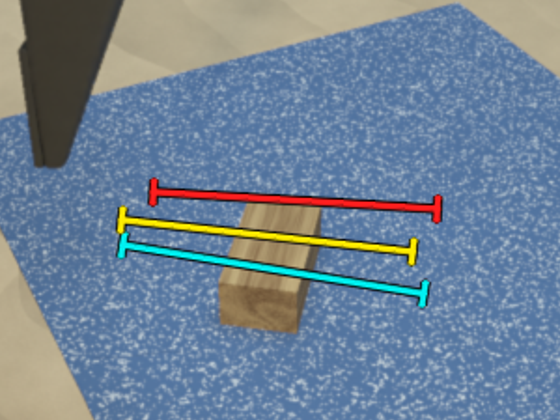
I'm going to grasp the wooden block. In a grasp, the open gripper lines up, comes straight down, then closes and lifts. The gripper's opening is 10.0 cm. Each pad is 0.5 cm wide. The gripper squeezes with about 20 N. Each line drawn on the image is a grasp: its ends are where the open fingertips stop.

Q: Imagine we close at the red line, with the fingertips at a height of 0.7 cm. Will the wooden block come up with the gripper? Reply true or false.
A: false
